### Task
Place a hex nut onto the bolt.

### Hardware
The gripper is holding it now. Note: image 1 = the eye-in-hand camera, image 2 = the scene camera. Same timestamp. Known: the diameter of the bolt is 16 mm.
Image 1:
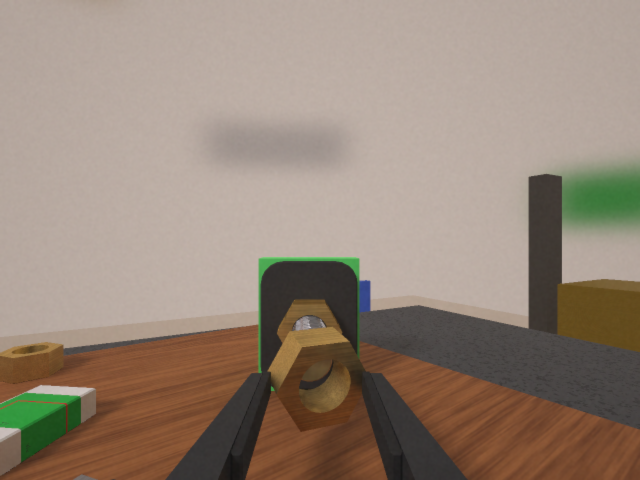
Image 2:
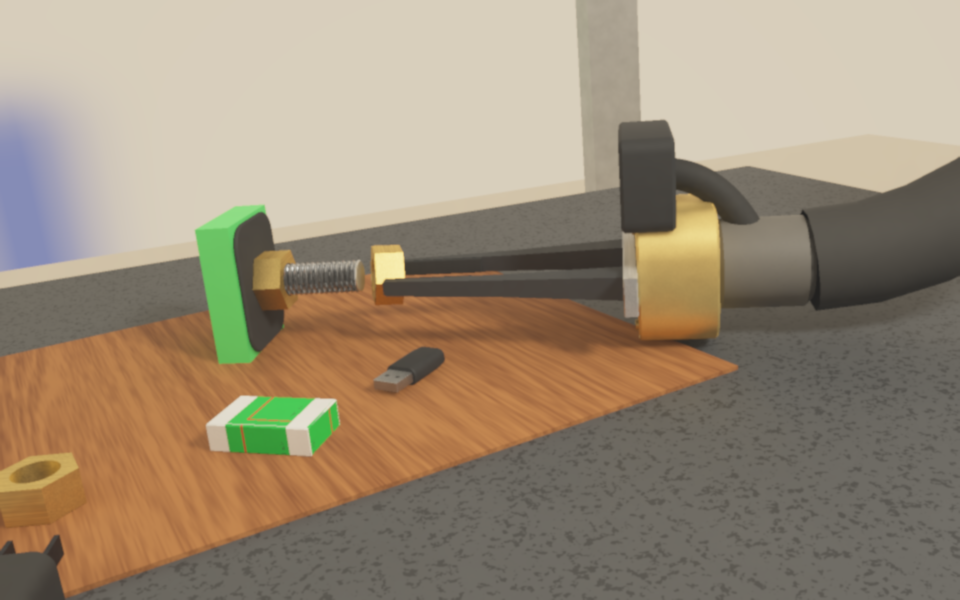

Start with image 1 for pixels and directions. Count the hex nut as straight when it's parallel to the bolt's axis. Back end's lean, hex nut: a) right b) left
a

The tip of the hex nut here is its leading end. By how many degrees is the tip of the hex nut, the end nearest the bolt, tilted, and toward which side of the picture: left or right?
18° to the left

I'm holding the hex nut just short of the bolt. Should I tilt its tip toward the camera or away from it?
Away from the camera.
